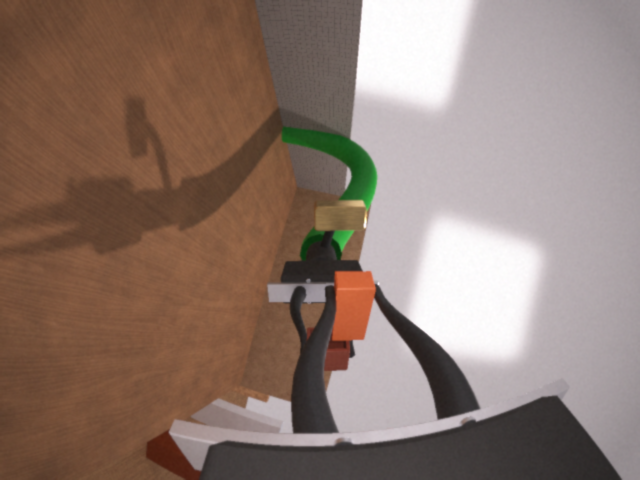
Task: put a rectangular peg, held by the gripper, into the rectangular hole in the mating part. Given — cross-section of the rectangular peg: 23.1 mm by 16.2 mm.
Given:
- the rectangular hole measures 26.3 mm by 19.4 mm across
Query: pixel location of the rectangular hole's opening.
[327, 338]

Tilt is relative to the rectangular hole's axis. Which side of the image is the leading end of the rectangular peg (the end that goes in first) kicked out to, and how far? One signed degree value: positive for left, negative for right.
1.8°

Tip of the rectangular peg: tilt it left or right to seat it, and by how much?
Right by 1.8°

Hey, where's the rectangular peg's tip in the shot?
[347, 332]

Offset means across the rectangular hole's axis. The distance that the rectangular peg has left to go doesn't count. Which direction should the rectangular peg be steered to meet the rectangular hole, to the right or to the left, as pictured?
It should be steered to the left.

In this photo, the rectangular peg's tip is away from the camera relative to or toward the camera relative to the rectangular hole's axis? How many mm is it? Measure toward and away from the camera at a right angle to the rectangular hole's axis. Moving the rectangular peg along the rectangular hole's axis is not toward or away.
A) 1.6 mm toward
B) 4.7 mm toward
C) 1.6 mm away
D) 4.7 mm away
D

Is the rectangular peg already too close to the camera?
No

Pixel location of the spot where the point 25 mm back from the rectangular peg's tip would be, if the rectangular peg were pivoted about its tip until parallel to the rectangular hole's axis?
[349, 308]

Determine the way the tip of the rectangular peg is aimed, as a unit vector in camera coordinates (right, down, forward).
[-0.02, 0.82, 0.57]

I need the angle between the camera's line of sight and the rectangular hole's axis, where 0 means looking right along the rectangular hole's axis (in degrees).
39.5

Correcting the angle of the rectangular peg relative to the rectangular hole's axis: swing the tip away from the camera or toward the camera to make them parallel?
Toward

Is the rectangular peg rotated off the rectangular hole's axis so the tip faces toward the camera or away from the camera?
Away

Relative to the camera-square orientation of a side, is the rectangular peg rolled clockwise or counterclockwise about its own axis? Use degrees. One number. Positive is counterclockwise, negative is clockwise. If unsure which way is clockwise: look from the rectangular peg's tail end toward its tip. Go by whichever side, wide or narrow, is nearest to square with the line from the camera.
12.2
